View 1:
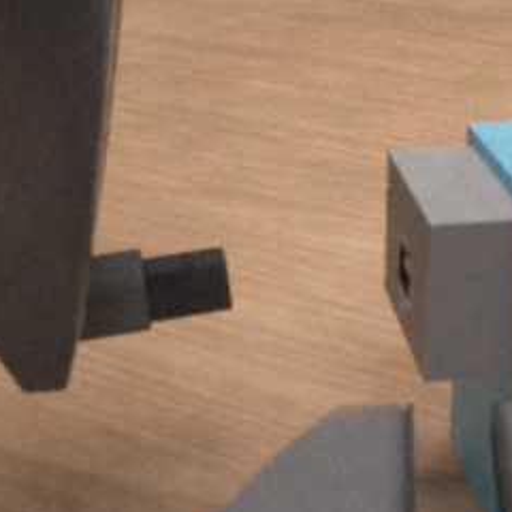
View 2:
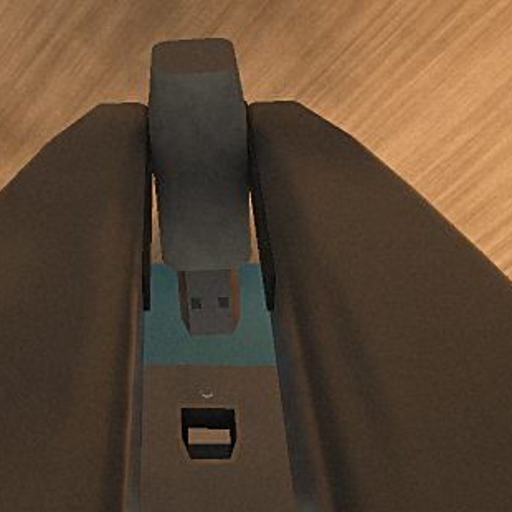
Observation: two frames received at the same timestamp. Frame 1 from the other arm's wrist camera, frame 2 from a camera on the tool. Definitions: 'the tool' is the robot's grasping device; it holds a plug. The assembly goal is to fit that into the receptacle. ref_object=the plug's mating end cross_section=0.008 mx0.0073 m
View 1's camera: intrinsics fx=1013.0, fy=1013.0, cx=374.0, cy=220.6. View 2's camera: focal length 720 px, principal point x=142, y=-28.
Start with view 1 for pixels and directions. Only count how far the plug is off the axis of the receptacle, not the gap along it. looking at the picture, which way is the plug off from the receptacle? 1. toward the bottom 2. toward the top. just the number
2
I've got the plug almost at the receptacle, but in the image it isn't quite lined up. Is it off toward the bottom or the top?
top
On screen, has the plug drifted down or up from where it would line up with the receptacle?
Up
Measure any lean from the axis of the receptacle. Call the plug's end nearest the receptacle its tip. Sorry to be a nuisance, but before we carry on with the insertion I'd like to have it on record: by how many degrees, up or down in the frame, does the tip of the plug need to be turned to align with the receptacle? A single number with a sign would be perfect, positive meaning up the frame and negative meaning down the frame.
-5°
